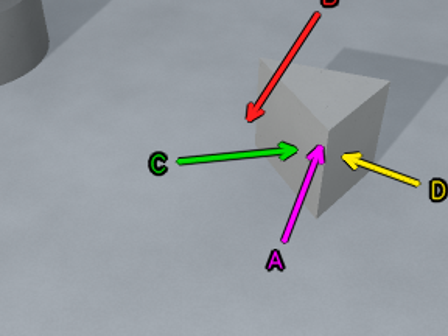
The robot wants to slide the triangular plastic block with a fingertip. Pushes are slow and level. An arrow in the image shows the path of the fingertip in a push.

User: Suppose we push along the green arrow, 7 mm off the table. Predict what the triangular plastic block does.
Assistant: It slides, and turns clockwise by about 55° (seen from above).

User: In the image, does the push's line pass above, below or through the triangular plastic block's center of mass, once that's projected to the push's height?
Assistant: Above it

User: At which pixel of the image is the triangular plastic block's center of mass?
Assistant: [319, 134]

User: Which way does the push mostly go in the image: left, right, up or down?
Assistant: right

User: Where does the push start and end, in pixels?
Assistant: From [179, 161] to [294, 149]
